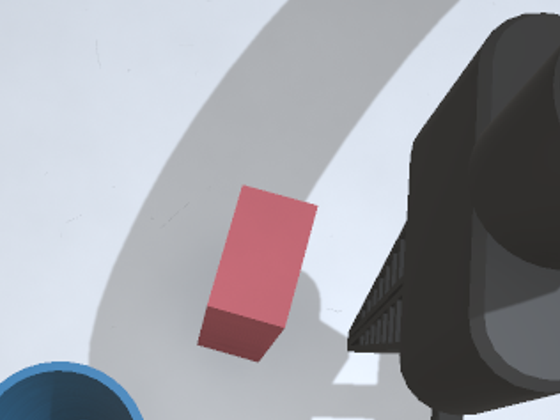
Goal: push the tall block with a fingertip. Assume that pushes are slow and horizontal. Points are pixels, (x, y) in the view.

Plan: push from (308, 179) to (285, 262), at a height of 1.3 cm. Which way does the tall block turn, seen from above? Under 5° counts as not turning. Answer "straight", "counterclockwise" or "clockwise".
clockwise
